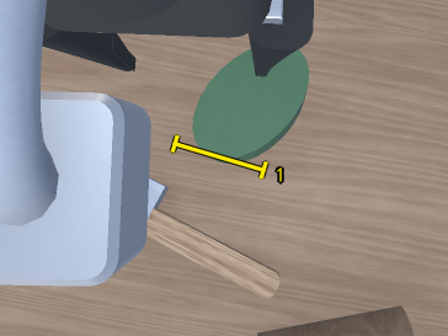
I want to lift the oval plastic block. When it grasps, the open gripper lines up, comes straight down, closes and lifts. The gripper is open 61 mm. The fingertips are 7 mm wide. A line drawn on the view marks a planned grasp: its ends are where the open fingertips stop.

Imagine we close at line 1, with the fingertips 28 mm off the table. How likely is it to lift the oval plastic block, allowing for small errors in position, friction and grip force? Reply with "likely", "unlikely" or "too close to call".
unlikely
